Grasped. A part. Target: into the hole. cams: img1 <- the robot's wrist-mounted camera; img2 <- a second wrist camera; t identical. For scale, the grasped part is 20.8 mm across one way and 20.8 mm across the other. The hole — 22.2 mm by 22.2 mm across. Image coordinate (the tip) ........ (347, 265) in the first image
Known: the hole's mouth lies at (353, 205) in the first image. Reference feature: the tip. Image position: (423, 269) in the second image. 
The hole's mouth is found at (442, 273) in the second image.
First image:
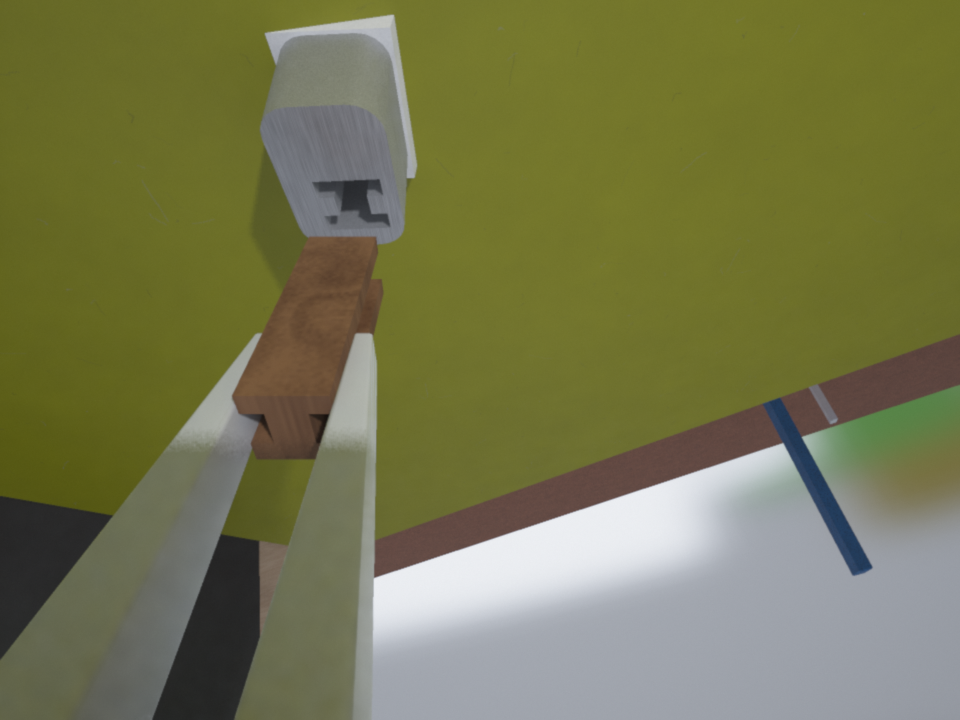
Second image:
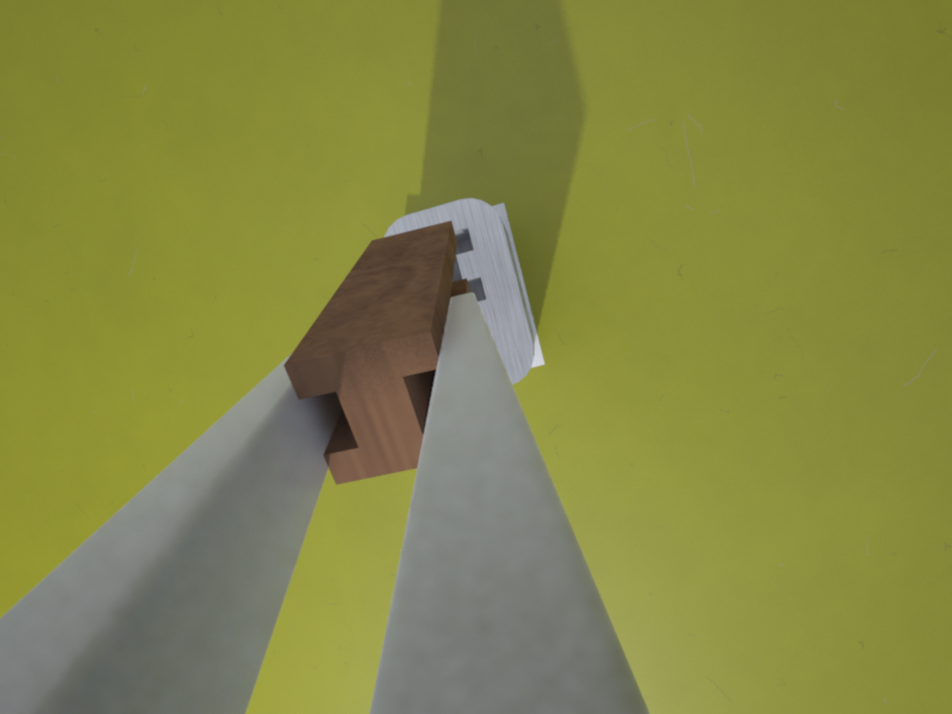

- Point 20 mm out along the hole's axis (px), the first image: (348, 249)
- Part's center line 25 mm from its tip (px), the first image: (332, 310)
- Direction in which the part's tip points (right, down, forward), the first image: [0.00, -0.64, 0.76]
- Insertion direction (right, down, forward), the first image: [-0.03, -0.86, 0.51]
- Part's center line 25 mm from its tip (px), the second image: (413, 302)
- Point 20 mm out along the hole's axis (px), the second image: (429, 271)
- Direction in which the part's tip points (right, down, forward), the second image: [0.00, -0.43, 0.90]
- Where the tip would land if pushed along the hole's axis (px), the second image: (440, 272)
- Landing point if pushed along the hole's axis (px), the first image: (354, 206)
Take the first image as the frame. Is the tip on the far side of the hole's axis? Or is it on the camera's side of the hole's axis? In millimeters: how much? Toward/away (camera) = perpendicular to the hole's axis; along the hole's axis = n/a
0.2 mm to the far side
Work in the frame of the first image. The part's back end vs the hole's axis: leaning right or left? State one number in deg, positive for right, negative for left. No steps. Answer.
-7
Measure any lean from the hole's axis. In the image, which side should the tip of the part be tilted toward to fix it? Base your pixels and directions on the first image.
Left
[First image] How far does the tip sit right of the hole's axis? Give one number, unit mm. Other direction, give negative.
+0.5
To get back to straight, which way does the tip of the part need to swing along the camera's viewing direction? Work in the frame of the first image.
Toward the camera
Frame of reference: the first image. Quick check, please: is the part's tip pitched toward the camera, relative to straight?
No
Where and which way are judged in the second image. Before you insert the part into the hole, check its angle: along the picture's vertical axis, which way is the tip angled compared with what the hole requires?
Up
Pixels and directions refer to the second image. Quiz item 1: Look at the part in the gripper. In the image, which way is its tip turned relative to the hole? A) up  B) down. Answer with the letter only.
A
